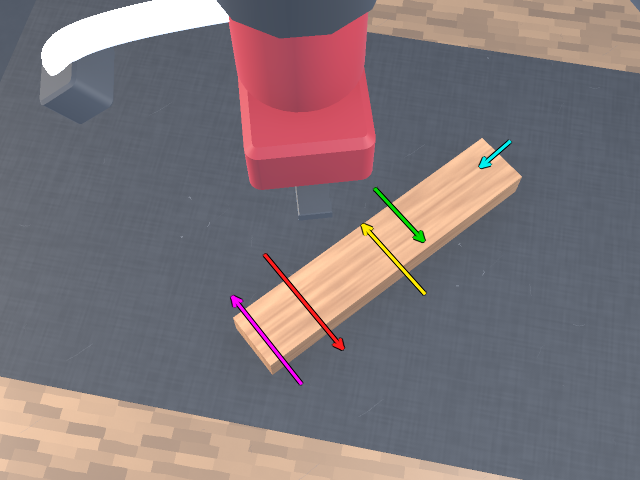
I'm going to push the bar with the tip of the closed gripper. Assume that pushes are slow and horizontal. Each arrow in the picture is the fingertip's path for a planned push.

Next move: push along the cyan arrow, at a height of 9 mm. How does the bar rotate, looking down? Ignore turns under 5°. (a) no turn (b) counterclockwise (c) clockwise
a
